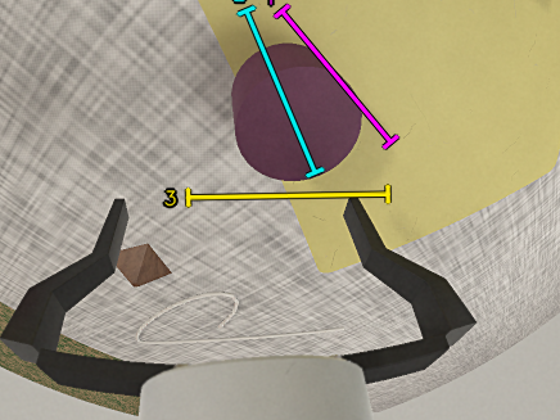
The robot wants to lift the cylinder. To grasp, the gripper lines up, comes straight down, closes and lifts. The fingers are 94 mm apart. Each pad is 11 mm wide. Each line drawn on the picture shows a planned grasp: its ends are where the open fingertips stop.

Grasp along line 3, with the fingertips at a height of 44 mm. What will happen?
The fingers miss it, and close on air.
